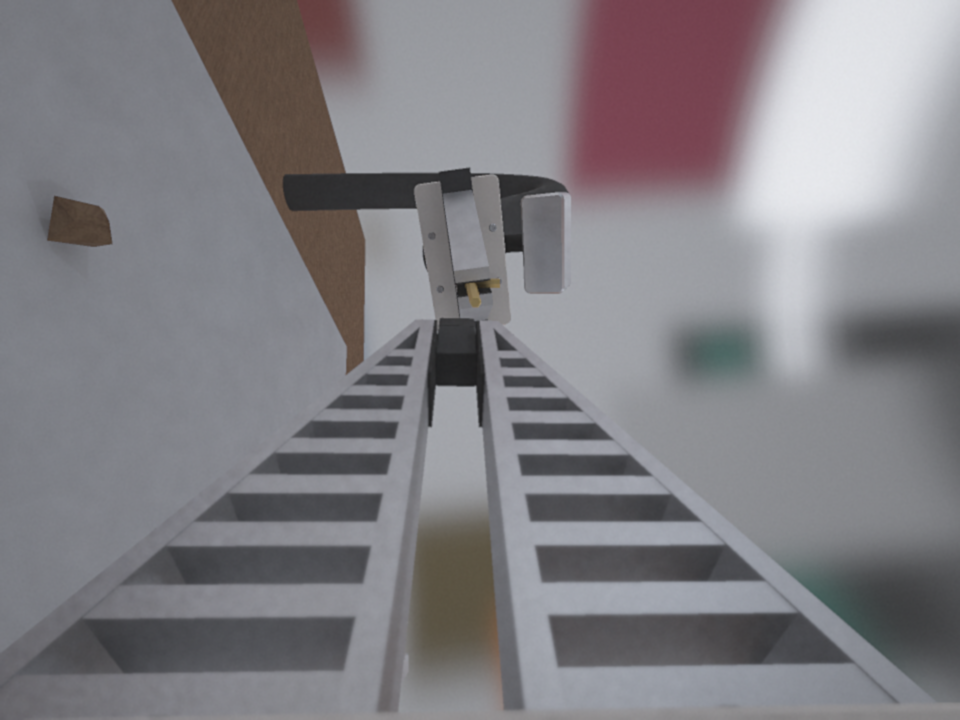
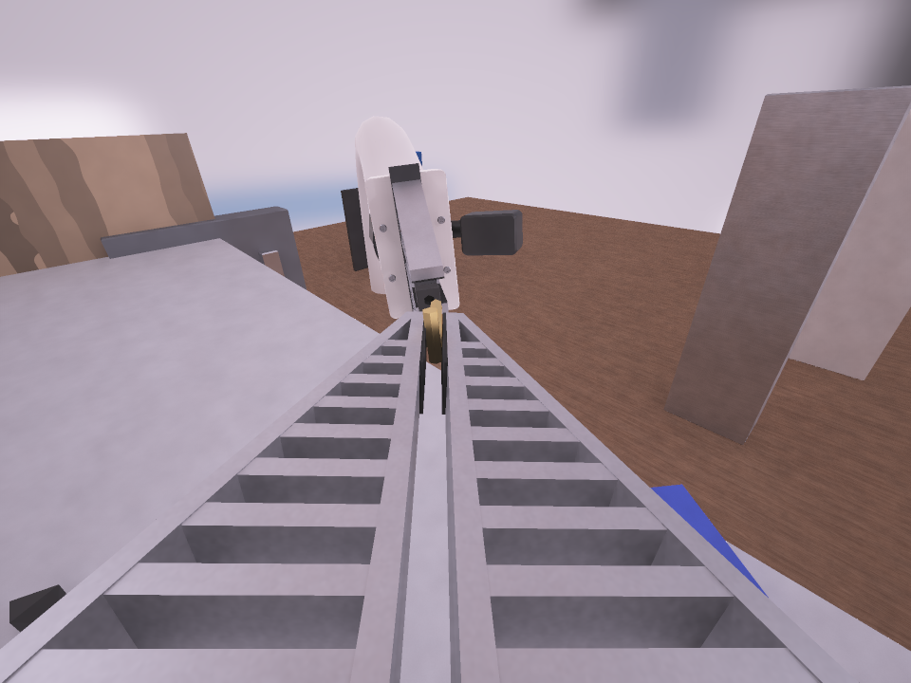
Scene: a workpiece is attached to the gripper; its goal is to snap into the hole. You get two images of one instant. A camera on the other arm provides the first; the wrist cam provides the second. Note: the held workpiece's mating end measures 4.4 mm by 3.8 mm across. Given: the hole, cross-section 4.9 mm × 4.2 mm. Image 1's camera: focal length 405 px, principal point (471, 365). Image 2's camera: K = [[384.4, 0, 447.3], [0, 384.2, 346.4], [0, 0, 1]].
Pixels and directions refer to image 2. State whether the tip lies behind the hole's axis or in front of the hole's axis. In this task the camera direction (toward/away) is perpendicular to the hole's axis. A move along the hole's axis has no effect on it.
in front

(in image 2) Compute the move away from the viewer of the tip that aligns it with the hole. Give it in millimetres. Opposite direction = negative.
6
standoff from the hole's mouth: 25 mm
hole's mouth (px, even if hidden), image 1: (456, 332)

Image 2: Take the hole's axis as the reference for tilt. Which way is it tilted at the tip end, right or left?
right

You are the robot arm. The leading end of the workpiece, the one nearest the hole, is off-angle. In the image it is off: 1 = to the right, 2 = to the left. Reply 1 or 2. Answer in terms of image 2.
1
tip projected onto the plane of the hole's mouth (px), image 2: (429, 285)
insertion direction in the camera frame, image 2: [-0.14, -0.43, 0.89]
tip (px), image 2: (436, 304)
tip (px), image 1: (475, 302)
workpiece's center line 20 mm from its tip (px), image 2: (435, 327)
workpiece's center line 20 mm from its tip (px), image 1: (472, 291)
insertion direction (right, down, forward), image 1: [0.03, 0.49, -0.87]
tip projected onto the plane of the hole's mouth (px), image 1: (478, 329)
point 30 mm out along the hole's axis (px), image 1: (457, 299)
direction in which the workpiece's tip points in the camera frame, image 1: [0.05, 0.37, -0.93]
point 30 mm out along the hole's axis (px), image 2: (437, 326)

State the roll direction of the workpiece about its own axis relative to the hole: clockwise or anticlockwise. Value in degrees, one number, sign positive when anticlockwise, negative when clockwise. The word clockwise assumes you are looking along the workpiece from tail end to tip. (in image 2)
-1
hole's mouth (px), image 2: (429, 300)
